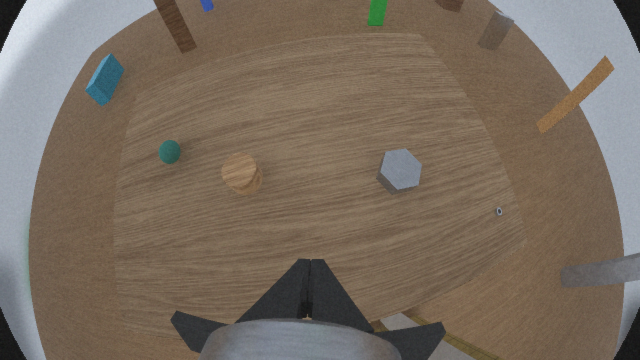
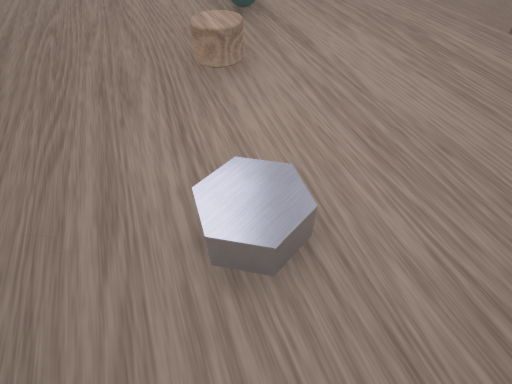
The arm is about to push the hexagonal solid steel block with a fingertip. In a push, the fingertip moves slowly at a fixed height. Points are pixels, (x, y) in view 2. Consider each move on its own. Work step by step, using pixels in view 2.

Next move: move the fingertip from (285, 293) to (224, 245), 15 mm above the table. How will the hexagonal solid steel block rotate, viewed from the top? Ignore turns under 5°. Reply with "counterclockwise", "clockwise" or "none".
Center of mass: (253, 212)
Looking along the push, its line passes 25 mm left of the center of mass.
Pushing on the left turns it clockwise.
Answer: clockwise

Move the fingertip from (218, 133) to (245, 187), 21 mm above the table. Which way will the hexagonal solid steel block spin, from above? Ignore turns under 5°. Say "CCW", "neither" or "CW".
Center of mass: (253, 212)
Looking along the push, its line passes 1 mm right of the center of mass.
That leaves almost no lever to turn it.
Answer: neither
